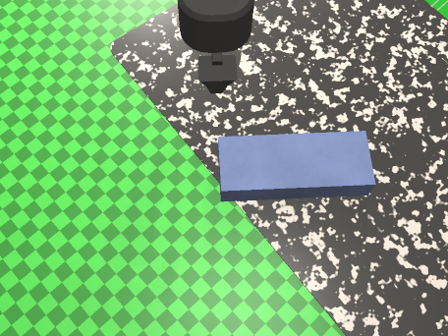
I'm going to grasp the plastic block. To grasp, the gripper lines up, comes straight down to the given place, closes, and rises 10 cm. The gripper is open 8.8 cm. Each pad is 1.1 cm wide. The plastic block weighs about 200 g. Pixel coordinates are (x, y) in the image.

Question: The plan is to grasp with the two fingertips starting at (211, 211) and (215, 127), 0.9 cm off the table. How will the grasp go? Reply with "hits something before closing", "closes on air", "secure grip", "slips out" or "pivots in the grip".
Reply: slips out
